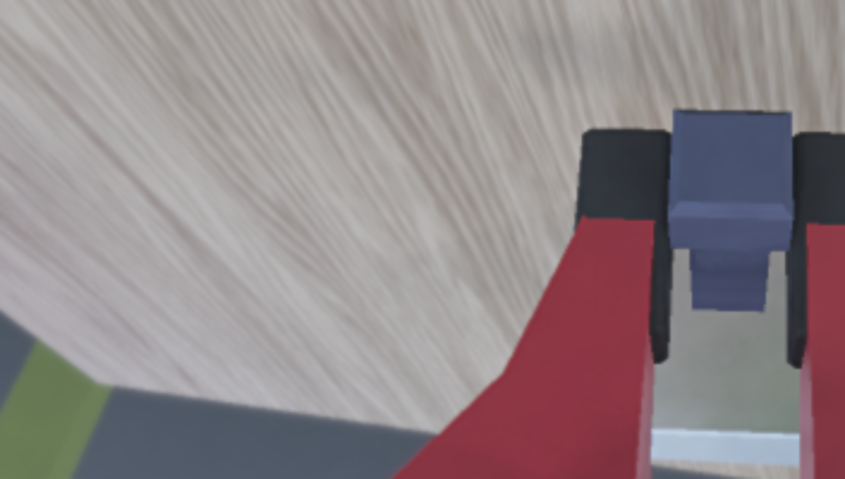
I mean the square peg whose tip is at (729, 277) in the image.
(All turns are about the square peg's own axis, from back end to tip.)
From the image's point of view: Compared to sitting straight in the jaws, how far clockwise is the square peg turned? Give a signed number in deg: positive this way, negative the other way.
0

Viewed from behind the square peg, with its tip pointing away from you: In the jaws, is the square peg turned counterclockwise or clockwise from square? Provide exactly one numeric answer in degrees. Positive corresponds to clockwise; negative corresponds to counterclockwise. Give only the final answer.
0
